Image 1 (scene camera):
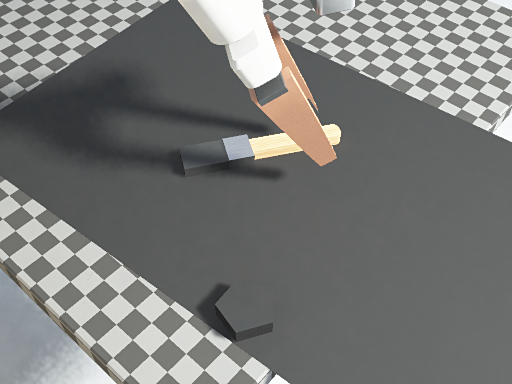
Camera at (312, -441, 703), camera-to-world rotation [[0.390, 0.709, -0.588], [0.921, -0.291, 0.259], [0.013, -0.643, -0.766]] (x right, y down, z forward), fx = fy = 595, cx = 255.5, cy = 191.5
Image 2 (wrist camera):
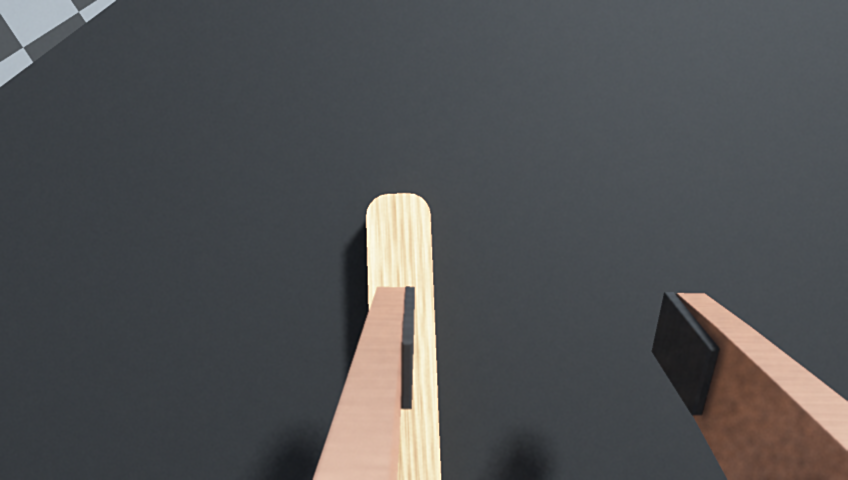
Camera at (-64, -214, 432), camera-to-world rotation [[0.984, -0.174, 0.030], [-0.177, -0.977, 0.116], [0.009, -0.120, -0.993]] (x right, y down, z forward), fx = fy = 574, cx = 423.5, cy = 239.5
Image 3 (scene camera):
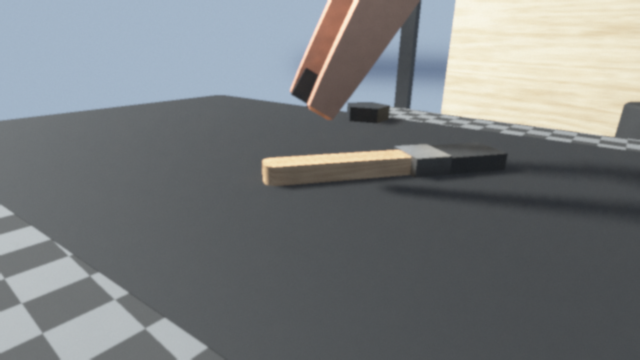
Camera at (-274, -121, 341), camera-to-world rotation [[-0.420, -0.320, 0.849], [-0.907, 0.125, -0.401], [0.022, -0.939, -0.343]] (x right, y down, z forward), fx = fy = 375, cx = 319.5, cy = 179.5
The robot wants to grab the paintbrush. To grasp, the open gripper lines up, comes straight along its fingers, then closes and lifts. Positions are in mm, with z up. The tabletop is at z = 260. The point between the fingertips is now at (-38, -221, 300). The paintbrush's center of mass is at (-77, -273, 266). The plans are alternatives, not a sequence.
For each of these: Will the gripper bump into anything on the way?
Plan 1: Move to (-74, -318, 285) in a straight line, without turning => No
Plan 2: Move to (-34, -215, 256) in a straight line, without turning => Yes
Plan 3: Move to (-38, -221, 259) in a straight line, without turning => Yes
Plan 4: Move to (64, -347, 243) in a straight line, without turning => Yes
